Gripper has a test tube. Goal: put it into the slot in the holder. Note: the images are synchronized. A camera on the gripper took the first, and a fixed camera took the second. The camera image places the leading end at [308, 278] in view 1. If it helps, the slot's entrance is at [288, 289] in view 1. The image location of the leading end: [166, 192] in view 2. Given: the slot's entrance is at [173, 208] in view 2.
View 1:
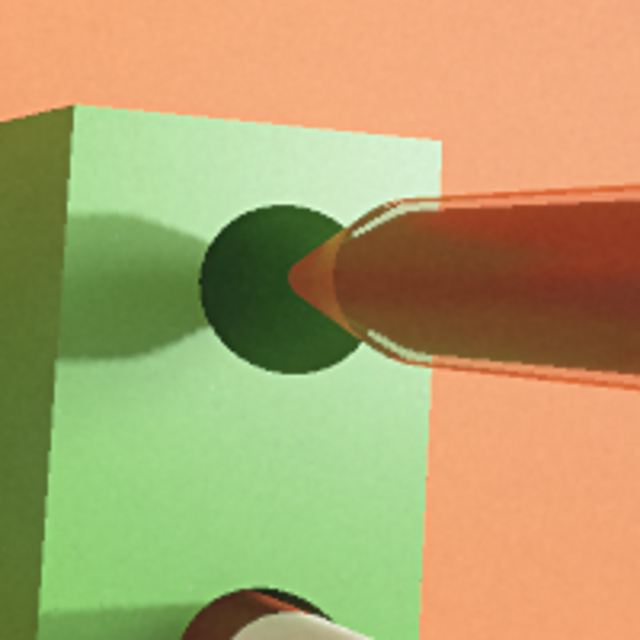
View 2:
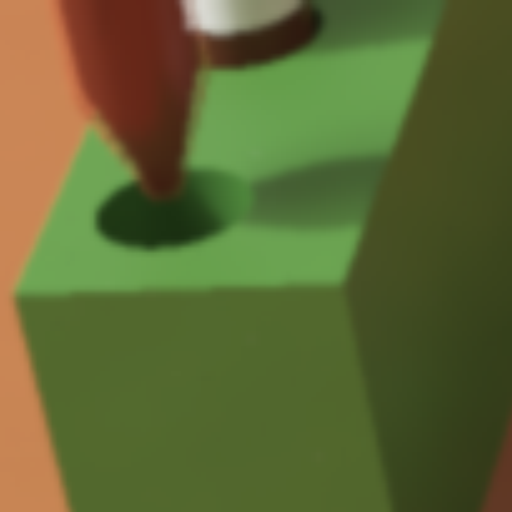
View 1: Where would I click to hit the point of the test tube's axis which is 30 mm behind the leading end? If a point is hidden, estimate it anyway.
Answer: [597, 286]
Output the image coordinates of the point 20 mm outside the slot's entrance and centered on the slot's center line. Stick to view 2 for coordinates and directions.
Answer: [136, 49]
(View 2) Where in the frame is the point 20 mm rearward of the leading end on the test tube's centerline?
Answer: [128, 33]
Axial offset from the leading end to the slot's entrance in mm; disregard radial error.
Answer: 2.7 mm
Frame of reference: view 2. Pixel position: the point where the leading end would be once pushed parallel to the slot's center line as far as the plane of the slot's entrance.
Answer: [171, 213]
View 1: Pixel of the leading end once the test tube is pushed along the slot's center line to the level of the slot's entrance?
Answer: [289, 278]
